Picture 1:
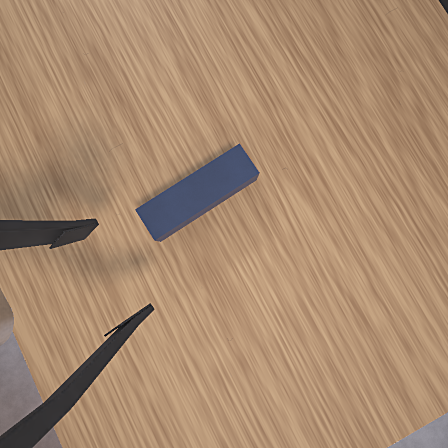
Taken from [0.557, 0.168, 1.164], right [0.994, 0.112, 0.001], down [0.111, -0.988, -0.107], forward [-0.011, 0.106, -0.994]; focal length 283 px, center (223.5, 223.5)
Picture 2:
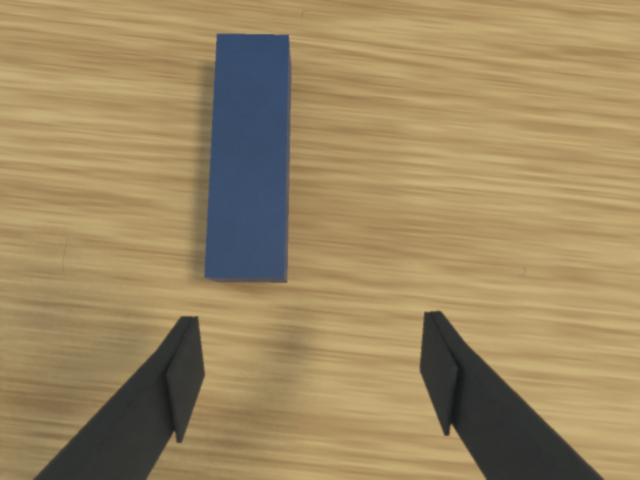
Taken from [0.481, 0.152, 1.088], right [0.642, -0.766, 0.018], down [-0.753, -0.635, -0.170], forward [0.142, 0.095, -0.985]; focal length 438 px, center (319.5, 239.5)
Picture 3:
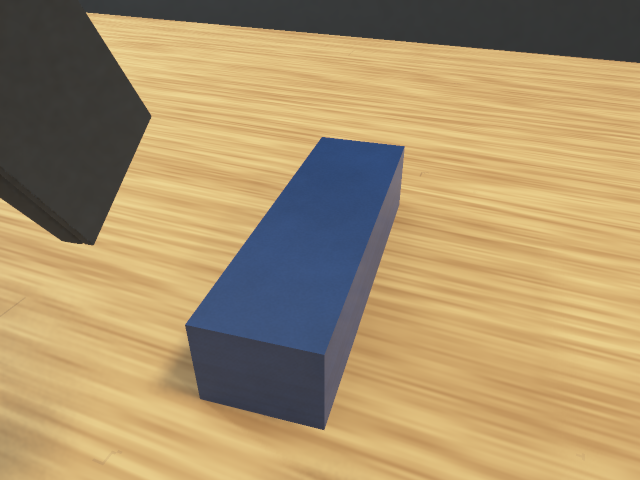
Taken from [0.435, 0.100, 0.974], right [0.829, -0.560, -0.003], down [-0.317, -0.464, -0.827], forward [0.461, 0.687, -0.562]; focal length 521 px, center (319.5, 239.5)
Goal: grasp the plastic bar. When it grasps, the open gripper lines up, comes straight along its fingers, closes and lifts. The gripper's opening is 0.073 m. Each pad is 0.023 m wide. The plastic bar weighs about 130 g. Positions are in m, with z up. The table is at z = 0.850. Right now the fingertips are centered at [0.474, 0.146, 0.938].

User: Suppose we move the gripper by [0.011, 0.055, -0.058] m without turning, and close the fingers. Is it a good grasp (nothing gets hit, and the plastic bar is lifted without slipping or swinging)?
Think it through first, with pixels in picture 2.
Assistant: Open fingertips: [161, 243] and [314, 240]
Their height above the table: 0.030 m
Way in: clear.
The fingers overlap it by 0.006 m from their tips.
Width at the pads: 0.037 m
Once gripped, the pads press on it about 5° from head-on.
Weight: about 130 g
Center of mass: [252, 160]
The pads can hold that.
Answer: Yes.
